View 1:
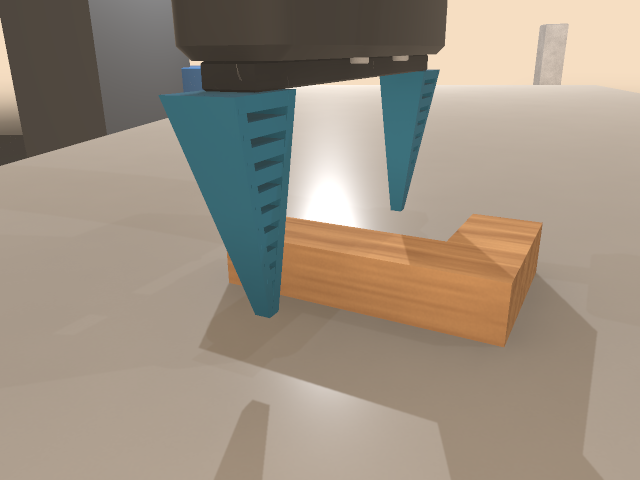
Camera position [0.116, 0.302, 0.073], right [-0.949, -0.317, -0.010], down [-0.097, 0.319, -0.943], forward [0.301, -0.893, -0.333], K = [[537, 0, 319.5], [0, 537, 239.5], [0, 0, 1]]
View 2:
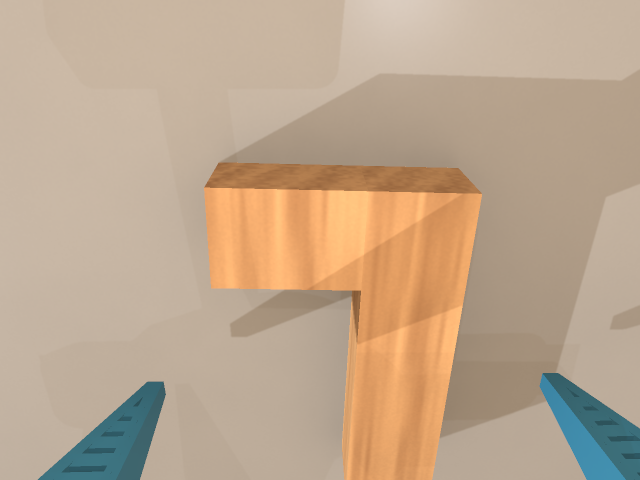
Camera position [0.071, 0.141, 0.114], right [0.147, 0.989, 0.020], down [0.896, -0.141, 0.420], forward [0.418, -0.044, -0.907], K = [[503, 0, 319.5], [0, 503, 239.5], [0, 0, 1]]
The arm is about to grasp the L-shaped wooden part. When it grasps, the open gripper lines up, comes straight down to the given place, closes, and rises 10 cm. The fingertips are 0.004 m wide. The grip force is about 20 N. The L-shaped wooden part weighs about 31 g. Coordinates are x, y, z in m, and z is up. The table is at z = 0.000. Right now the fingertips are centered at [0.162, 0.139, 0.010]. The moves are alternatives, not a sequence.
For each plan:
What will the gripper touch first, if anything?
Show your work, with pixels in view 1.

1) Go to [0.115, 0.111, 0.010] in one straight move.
Path of the gripper's tip: [347, 248] to [495, 236]
Height above the table: 0.010 m to 0.010 m
After 0.043 m, a finger hits the L-shaped wooden part at [439, 270].
Answer: The L-shaped wooden part

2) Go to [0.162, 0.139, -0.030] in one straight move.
Path of the gripper's tip: [347, 248] to [347, 354]
Height above the table: 0.010 m to -0.030 m
After 0.010 m, a finger hits the table at [393, 231].
Answer: The table
